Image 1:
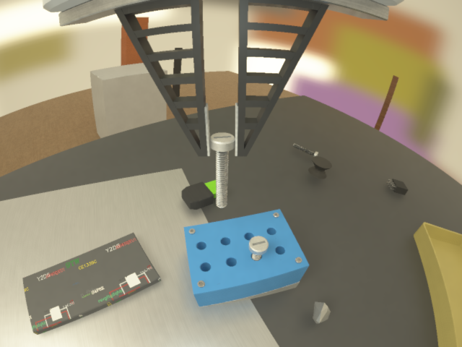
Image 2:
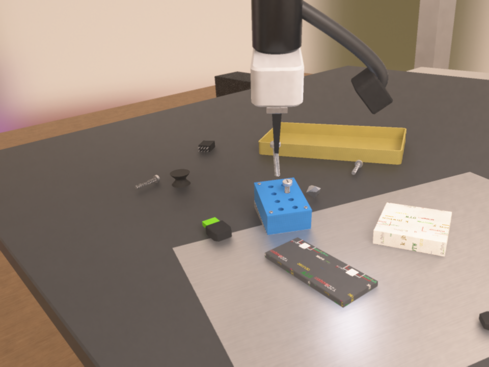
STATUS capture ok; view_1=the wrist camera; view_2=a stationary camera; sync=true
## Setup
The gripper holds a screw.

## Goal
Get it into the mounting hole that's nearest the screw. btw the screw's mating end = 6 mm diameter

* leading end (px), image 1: [221, 204]
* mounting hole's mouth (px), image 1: [225, 240]
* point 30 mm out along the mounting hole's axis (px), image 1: [224, 211]
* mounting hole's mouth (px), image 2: [277, 201]
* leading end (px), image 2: [277, 175]
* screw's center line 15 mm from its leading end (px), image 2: [276, 163]
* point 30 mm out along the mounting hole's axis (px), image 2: [277, 178]
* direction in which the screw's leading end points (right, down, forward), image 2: [0.09, 0.87, 0.49]
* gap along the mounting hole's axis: 35 mm
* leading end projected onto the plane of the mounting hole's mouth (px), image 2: [277, 201]
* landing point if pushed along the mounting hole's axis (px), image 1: [223, 240]
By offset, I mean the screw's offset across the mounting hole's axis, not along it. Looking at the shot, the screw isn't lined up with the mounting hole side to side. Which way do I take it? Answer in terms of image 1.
Right
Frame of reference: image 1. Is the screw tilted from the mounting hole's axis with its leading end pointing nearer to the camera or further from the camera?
nearer
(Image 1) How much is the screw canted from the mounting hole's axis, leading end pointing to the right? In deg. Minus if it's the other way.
-2
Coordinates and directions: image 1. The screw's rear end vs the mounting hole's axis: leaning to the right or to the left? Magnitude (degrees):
2° right
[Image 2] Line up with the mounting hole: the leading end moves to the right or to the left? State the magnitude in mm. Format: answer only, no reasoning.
0 mm
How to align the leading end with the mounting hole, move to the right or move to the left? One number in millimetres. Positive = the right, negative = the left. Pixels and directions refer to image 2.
0
